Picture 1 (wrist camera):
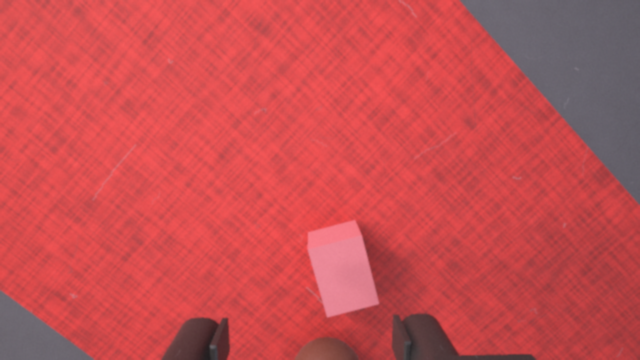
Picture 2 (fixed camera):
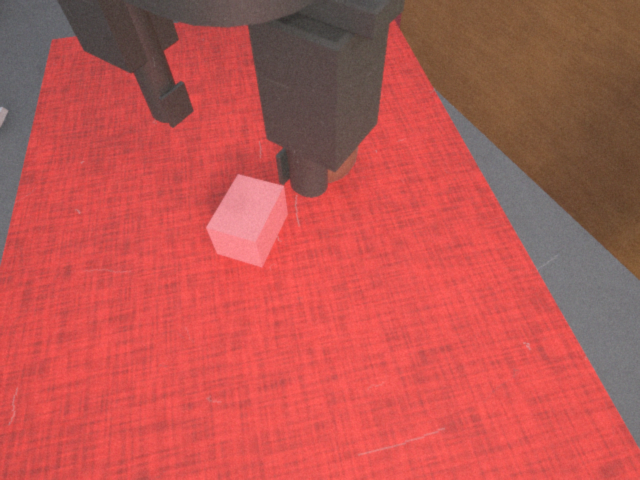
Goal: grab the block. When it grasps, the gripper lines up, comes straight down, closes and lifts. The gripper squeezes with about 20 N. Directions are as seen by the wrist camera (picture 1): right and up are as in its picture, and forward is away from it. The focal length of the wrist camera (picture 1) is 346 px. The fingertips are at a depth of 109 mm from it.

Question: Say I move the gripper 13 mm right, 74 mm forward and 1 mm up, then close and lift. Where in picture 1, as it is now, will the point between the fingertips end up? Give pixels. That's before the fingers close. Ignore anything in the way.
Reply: (340, 269)

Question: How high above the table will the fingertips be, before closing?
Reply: 14 mm

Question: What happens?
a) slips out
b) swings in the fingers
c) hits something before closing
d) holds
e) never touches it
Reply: d
